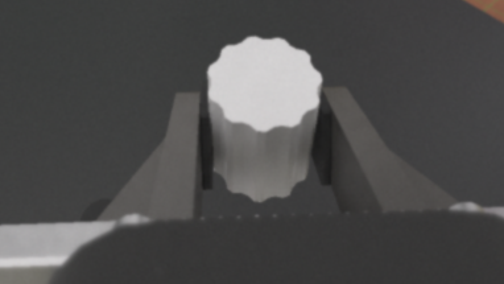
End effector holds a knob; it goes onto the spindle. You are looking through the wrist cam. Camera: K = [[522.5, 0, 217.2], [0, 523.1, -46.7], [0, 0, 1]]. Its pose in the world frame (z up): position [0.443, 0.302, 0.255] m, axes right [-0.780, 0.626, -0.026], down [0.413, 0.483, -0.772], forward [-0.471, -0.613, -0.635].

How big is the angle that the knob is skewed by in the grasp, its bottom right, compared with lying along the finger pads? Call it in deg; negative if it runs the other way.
0
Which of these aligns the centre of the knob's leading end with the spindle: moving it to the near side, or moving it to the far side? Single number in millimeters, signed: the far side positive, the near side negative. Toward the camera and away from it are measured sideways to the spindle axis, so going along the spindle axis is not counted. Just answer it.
-7.0
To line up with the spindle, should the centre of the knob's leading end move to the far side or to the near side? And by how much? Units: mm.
7.0 mm to the near side
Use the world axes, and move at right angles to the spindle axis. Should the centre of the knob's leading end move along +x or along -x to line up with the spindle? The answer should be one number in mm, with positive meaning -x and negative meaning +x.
-31.2
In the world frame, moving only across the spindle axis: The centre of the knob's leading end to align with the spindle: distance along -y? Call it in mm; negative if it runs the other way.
8.9
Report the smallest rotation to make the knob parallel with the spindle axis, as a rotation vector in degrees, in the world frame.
[0, 0, 0]
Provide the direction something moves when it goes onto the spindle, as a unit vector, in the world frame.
[0.00, 0.00, -1.00]
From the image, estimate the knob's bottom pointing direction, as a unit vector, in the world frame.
[0.00, 0.00, -1.00]
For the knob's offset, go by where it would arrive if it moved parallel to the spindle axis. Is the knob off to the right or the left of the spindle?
It's off to the right.
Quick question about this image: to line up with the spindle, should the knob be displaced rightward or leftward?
It should be displaced leftward.
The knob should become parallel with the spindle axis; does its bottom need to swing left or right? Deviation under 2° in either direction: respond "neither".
neither
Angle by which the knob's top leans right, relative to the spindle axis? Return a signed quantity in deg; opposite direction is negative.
0
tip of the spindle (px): (101, 220)
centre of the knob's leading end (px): (260, 152)
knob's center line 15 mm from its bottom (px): (262, 108)
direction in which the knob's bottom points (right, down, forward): [0.03, 0.77, 0.63]
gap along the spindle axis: 0.8 mm
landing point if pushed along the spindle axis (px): (260, 154)
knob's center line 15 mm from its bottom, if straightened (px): (262, 108)
